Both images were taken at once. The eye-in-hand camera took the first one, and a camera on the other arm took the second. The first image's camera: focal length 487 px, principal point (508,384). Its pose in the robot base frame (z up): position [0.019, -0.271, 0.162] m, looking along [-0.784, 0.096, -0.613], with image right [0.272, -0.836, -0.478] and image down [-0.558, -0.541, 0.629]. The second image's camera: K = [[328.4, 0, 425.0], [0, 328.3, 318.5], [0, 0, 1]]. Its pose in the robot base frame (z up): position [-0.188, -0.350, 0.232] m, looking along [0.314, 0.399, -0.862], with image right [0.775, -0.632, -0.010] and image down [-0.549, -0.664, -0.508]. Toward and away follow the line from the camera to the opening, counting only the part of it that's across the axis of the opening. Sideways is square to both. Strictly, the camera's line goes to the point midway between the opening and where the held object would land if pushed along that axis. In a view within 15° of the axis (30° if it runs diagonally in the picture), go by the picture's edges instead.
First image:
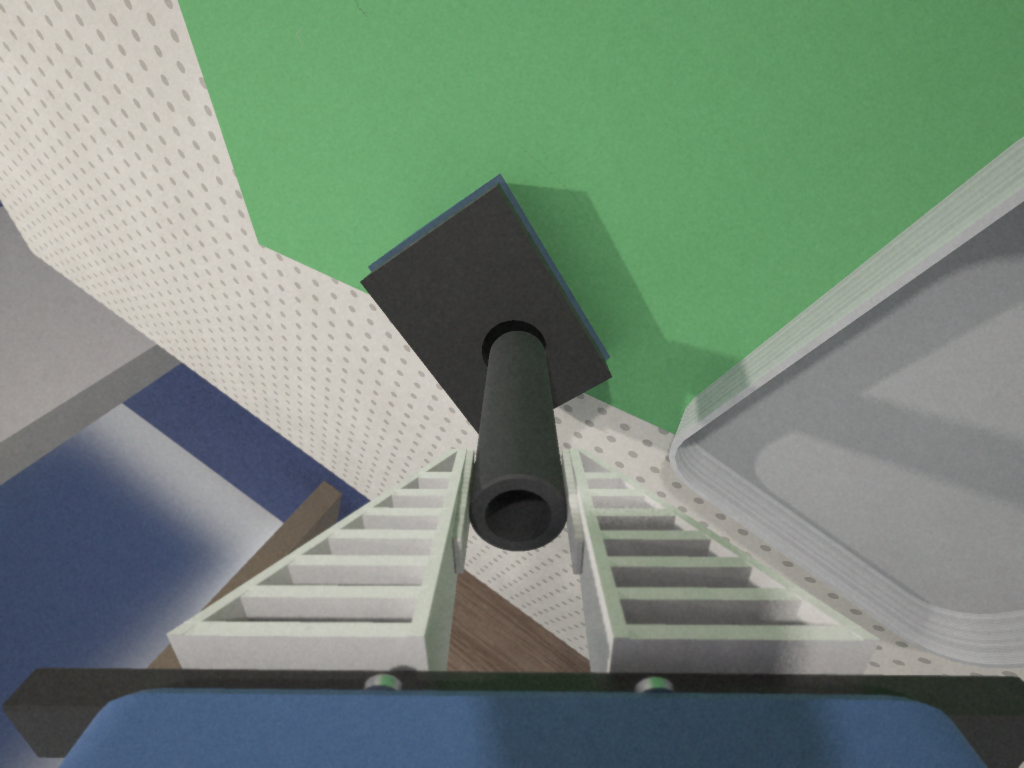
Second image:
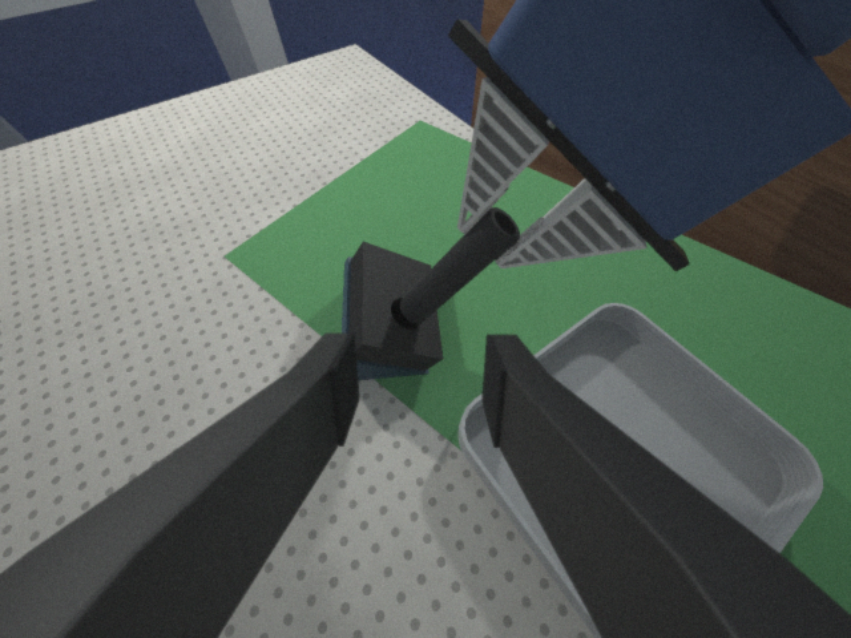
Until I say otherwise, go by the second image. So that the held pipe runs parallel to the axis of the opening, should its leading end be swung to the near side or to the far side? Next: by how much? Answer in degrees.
0.0 degrees
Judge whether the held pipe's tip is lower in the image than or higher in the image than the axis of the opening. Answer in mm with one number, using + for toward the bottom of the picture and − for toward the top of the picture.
1
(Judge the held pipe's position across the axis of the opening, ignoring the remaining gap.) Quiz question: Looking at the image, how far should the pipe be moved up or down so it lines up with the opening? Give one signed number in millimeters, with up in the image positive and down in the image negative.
+1 mm
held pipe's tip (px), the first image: (517,357)
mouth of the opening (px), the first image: (514,351)
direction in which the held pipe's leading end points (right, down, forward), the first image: [0.01, -0.44, 0.90]
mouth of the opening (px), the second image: (407,313)
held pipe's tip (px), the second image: (413,309)
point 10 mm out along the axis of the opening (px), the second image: (414,306)
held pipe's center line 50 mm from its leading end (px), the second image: (457,267)
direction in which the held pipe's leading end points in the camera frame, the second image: [-0.54, 0.47, 0.70]
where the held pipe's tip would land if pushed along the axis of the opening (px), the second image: (408,314)
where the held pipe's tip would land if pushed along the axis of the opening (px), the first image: (517,350)
